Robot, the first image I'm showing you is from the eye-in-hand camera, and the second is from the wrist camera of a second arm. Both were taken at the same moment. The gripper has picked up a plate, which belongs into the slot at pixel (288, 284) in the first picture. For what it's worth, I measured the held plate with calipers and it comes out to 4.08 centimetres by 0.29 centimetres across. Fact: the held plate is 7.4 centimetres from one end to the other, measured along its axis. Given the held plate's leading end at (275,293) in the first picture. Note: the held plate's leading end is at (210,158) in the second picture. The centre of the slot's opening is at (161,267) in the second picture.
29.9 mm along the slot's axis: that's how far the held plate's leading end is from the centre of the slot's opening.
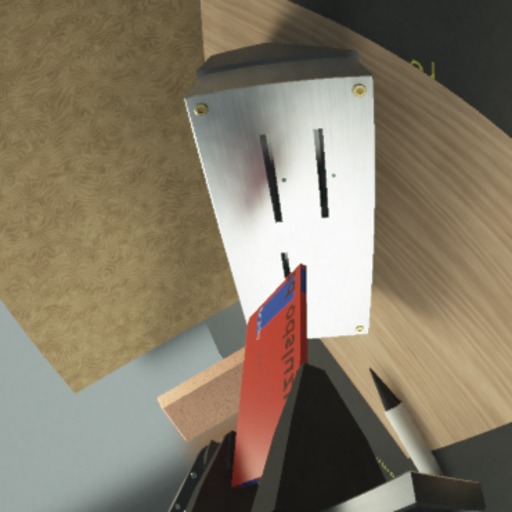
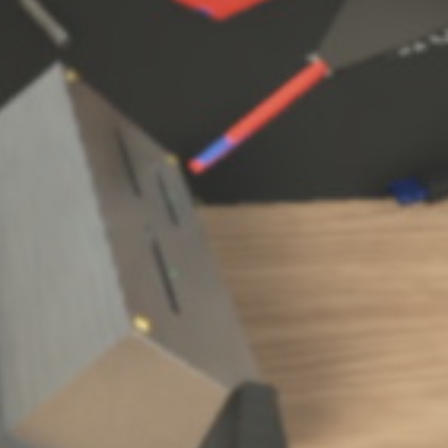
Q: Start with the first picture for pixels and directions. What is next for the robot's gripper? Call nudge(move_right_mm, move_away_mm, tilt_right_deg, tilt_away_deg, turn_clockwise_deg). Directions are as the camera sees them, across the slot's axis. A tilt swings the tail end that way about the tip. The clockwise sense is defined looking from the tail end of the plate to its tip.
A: nudge(6.1, 22.8, 2, -5, -39)

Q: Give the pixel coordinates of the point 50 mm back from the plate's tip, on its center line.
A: (268,407)

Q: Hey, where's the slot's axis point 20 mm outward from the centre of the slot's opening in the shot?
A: (289,313)

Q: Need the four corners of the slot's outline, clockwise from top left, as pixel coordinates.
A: (279,252), (287,251), (296,312), (289,313)

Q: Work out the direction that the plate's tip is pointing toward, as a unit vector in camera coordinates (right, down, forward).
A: [0.05, -0.81, 0.58]

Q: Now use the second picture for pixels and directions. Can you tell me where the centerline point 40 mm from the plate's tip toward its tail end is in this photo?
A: (304,82)

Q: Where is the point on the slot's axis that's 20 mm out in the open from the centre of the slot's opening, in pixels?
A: (211,226)

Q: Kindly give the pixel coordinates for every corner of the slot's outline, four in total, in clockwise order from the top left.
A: (144,223), (152,228), (181,316), (172,310)

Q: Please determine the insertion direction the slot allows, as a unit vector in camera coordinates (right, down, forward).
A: [-0.77, 0.63, 0.01]

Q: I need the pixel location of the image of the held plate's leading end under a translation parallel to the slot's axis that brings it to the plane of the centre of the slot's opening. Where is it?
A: (139,216)

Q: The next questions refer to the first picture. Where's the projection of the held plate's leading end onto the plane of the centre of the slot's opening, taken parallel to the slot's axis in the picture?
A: (275,248)
